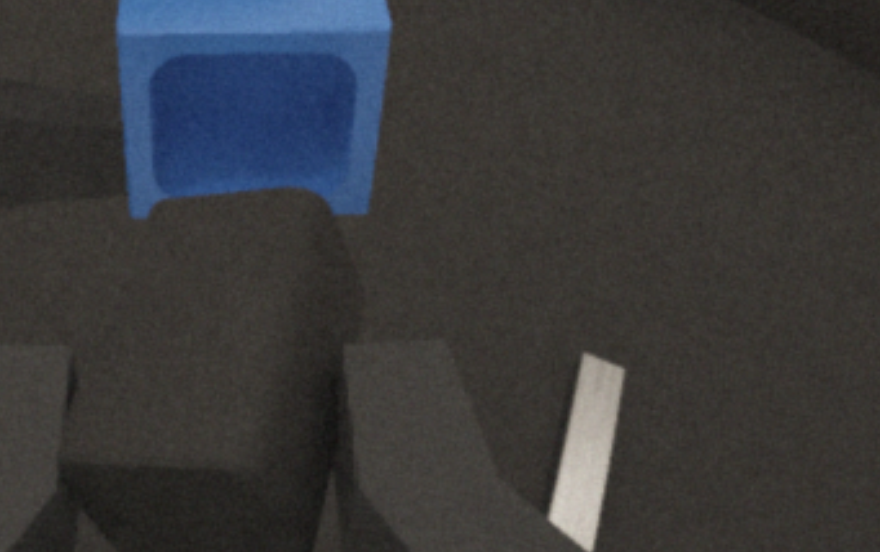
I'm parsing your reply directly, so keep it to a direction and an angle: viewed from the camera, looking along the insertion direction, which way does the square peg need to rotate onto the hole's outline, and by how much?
clockwise 20.7°
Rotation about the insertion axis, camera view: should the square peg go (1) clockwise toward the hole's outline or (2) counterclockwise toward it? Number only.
1
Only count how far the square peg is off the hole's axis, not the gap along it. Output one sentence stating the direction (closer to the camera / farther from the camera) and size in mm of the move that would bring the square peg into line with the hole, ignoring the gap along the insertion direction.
Move it 5 mm closer to the camera.
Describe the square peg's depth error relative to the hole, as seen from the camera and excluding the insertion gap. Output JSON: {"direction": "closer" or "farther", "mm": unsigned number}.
{"direction": "farther", "mm": 5}
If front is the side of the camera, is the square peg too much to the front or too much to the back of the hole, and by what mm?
Too much to the back, 5 mm.
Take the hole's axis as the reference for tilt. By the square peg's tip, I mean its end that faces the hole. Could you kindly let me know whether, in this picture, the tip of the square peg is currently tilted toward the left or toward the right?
The tip is tilted toward the right.
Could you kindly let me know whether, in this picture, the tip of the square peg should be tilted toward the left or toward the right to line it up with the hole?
The tip should be tilted toward the left.
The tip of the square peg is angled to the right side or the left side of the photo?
It is angled to the right side.
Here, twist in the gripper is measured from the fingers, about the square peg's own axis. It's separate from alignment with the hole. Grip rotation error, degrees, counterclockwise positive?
+20.7°
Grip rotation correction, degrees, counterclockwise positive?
-20.7°
